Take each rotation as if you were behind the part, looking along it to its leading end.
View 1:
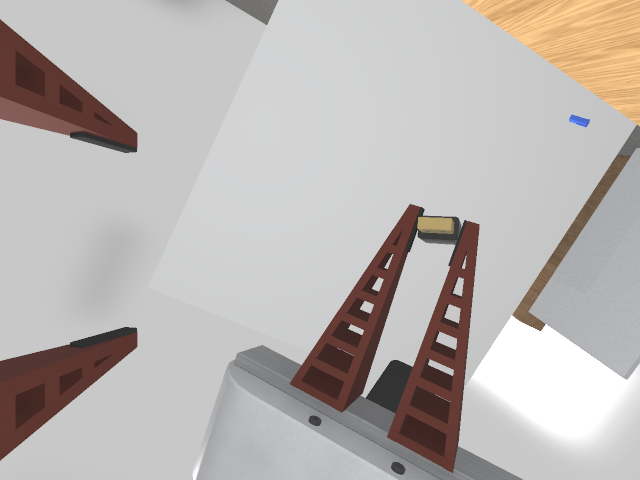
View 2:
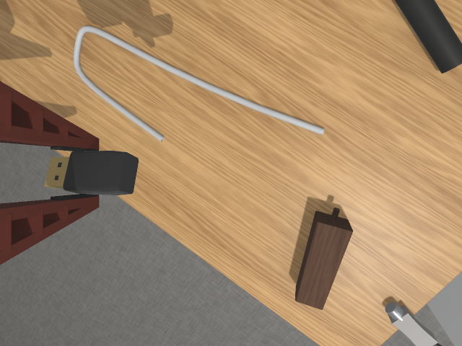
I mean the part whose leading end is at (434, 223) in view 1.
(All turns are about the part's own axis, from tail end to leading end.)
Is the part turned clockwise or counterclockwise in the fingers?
clockwise
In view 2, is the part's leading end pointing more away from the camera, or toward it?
away
